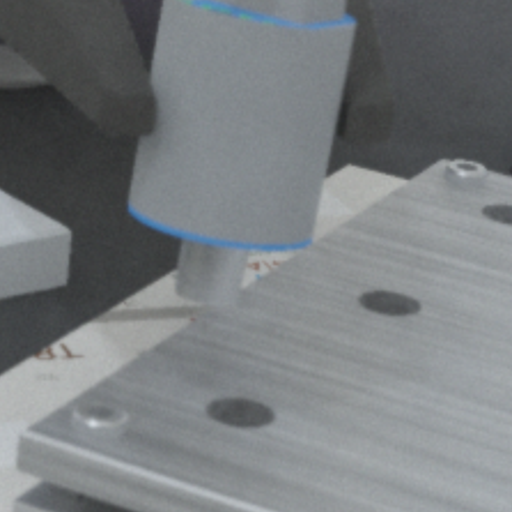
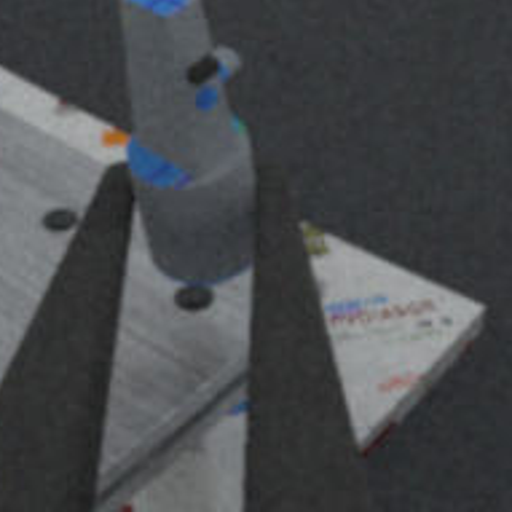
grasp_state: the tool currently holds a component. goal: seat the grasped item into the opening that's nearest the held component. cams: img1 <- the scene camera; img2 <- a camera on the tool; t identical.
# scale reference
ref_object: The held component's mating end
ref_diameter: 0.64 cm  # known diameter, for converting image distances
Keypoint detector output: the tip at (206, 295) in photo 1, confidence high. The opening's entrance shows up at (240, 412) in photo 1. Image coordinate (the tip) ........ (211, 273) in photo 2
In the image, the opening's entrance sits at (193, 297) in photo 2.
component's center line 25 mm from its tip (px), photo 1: (254, 37)
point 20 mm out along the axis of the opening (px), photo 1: (265, 216)
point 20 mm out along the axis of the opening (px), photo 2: (188, 206)
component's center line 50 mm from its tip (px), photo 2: (164, 24)
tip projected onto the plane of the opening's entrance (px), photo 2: (214, 317)
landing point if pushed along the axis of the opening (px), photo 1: (195, 390)
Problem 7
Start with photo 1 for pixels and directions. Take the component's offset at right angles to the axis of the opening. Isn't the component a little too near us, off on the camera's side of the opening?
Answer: No
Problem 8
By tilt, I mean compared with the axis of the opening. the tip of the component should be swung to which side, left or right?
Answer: right
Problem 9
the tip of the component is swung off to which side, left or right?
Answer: left
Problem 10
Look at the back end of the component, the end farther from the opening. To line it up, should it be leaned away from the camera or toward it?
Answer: Toward it
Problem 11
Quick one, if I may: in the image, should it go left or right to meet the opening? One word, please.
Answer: right
